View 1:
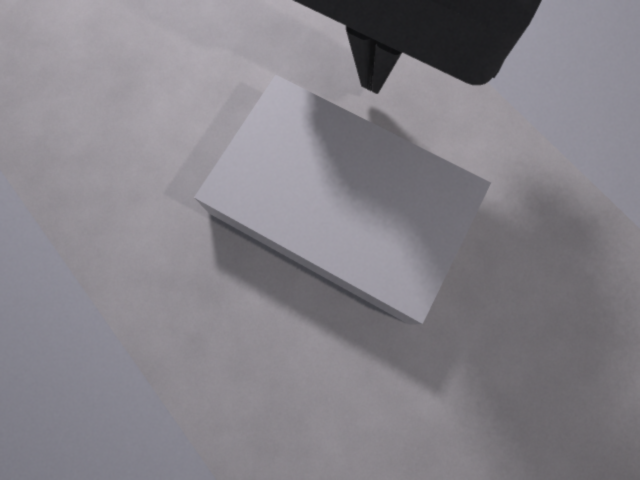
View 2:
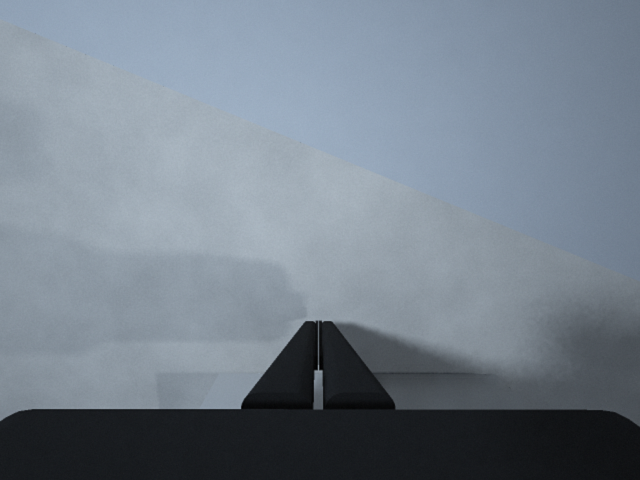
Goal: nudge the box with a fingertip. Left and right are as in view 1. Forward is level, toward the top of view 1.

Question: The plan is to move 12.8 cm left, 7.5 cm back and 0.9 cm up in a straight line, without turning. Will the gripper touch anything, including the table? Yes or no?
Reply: Yes
